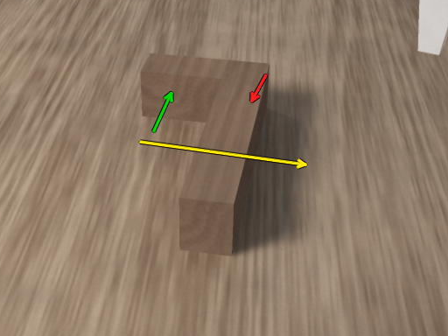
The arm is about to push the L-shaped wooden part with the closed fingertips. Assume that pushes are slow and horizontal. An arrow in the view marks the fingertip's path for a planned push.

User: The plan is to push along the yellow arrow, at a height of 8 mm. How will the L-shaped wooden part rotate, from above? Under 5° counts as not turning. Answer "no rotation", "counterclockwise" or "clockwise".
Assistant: counterclockwise
